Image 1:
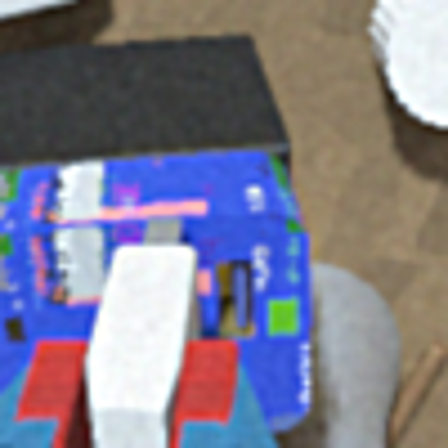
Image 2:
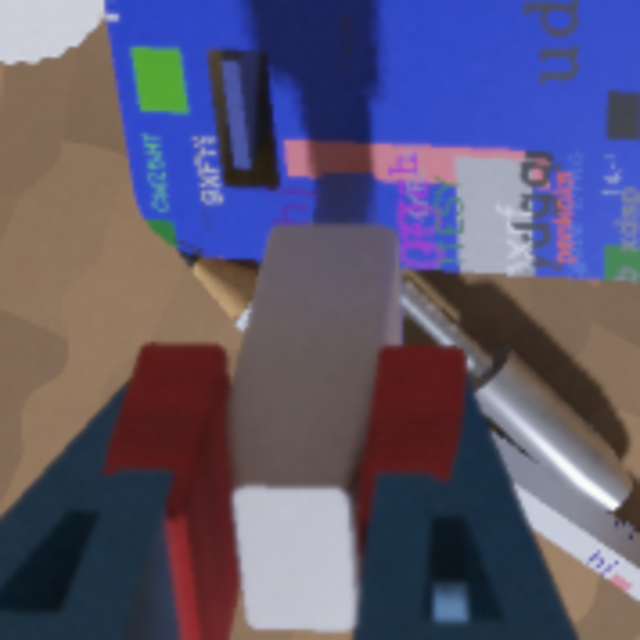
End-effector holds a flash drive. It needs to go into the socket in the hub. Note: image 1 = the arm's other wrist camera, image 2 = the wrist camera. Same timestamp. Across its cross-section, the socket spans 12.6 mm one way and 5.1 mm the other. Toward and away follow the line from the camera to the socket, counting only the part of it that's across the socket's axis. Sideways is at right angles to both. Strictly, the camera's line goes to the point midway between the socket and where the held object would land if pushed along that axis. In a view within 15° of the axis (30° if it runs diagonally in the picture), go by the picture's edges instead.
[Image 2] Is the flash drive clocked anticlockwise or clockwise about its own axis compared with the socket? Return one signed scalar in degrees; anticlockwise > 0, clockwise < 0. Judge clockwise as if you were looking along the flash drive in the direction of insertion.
-1.2
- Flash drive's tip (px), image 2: (352, 236)
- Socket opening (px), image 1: (235, 300)
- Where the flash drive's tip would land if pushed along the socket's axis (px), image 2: (358, 222)
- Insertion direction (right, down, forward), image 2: [0.18, -0.59, 0.79]
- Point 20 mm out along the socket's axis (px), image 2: (173, 244)
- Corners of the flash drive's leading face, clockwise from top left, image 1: (148, 216), (182, 216), (186, 295), (152, 295)
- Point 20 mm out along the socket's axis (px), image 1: (249, 380)
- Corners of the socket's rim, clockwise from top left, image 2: (205, 48), (266, 50), (281, 190), (223, 187)
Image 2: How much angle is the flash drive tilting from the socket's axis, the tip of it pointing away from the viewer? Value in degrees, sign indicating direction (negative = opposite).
4.0
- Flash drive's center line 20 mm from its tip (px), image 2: (329, 370)
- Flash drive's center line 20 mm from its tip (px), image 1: (152, 337)
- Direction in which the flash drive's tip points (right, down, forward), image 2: [0.05, -0.59, 0.81]
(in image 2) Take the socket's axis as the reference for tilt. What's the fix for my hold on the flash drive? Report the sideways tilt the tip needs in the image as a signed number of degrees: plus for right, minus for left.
6.3°
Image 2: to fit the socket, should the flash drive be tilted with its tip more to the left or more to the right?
right
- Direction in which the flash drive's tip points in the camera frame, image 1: [0.05, -0.59, 0.81]
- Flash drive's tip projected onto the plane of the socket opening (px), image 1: (166, 248)
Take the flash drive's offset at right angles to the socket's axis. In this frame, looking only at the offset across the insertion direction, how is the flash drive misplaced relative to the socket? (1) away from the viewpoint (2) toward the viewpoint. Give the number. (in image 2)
1
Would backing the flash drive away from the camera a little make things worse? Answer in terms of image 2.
Yes
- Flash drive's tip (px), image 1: (167, 256)
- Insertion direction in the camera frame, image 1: [-0.08, -0.58, 0.81]
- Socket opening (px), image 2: (244, 120)
